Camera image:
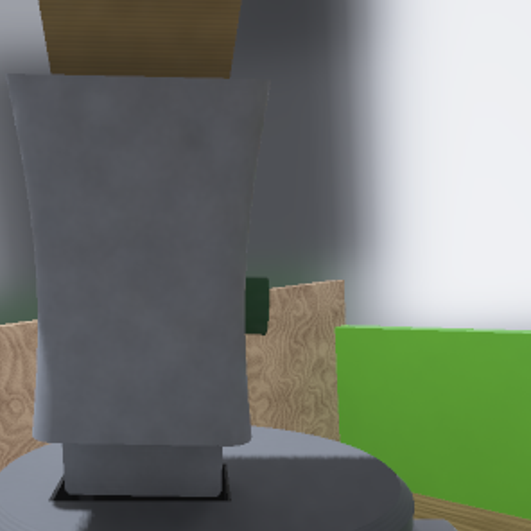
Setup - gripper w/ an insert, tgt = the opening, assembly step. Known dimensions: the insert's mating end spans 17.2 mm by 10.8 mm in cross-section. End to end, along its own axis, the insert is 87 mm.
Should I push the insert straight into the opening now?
No. Swing the insert's rear end 10° farther from the camera, pivoting on its leading end. Then slide it straight in.
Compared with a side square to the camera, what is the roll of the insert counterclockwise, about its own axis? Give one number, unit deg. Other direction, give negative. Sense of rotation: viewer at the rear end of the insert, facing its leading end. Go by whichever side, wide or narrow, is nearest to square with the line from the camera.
-4
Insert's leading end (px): [146, 473]
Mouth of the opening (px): [144, 481]
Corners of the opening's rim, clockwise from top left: [70, 464], [224, 464], [228, 500], [51, 500]
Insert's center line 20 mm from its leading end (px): [145, 307]
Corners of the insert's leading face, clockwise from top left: [82, 453], [214, 455], [216, 497], [69, 494]
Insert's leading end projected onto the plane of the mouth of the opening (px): [146, 483]
